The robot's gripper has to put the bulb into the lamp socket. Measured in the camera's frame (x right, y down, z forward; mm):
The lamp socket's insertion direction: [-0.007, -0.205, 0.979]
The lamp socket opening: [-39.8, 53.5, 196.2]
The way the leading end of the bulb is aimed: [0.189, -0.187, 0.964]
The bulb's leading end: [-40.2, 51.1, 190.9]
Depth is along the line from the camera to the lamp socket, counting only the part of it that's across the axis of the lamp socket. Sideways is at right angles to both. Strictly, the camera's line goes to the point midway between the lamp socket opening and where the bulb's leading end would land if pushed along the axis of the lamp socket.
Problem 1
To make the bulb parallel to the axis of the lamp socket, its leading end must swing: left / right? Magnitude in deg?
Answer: Left, 11°
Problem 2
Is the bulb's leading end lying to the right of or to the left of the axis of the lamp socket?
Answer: Left
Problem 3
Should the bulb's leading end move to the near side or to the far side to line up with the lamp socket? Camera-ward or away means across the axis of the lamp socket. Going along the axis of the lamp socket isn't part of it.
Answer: Far side
